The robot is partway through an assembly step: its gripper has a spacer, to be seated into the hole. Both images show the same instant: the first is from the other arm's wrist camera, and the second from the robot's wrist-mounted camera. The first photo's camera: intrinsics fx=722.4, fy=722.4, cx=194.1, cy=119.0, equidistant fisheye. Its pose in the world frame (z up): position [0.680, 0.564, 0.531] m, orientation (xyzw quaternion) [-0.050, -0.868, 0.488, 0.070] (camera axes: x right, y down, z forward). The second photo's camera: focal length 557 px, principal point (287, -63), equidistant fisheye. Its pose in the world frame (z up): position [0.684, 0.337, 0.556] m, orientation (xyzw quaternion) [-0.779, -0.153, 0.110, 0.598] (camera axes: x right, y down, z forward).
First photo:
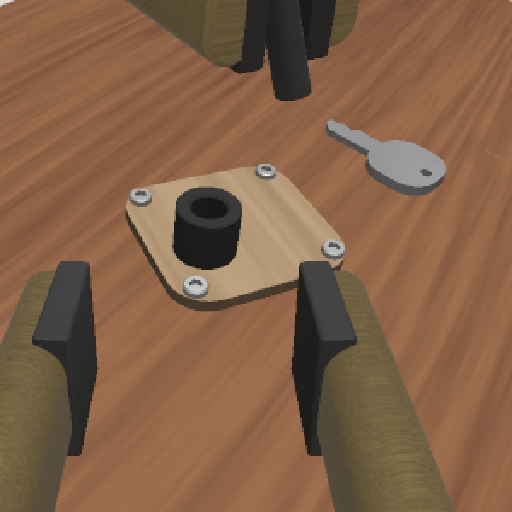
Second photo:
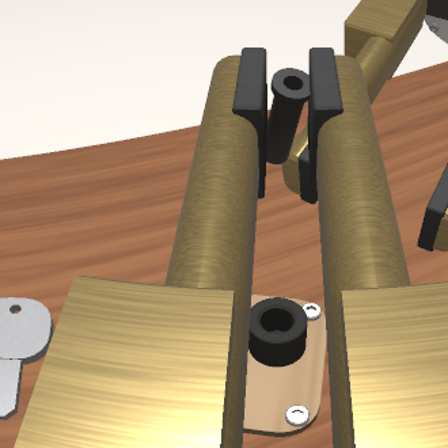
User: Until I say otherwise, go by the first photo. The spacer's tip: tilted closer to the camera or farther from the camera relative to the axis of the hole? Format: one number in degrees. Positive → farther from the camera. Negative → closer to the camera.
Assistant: -5
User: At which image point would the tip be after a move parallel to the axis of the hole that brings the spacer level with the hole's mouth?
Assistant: (265, 259)
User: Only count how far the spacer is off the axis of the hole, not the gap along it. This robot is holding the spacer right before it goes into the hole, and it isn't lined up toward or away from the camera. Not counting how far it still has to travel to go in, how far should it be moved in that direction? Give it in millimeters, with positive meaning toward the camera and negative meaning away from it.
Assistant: -17.3 mm
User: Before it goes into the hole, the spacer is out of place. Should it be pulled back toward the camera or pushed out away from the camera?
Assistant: Pushed out
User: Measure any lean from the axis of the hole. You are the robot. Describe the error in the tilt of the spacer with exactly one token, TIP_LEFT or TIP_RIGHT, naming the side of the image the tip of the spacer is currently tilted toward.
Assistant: TIP_RIGHT
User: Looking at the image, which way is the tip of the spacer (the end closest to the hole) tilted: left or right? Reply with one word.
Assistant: right
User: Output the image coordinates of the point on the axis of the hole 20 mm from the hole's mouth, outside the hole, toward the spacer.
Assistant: (216, 137)
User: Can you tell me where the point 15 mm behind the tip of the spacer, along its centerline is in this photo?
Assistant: (281, 20)
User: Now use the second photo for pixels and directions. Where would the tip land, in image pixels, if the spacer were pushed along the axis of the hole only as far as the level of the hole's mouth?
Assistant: (274, 261)
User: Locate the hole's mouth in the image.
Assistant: (277, 318)
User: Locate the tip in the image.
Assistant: (274, 153)
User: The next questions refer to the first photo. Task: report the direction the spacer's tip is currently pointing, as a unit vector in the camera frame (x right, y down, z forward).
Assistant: [0.19, 0.90, 0.39]
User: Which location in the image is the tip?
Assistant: (293, 93)
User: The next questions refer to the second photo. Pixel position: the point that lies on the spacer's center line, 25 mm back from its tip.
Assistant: (291, 88)
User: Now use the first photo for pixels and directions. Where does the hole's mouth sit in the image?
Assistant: (209, 205)
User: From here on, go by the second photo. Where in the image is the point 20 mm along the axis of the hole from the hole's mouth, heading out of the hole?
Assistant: (277, 275)
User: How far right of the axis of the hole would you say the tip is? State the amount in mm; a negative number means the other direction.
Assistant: -0.6
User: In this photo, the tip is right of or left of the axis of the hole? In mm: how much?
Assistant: Left, 0.6 mm
